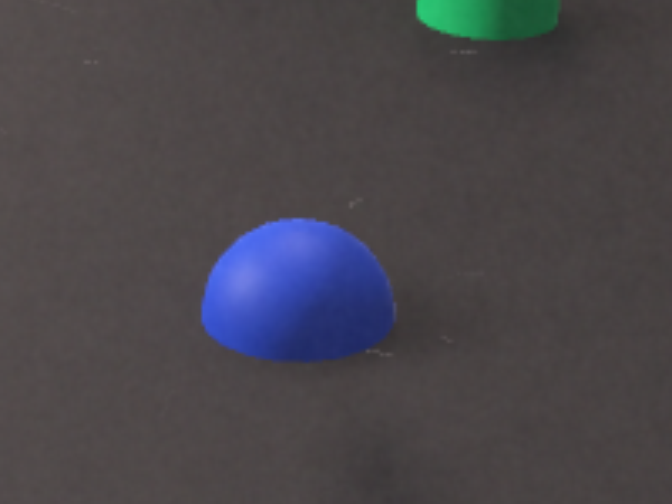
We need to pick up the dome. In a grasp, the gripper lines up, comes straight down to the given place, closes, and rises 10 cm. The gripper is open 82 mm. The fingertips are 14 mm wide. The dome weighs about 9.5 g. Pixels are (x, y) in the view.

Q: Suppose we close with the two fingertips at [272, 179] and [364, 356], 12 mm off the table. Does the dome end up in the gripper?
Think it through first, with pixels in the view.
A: Way in: clear.
The fingers overlap it by 7 mm from their tips.
They meet a corner or a slope.
That's too steep for friction to hold.
Answer: No
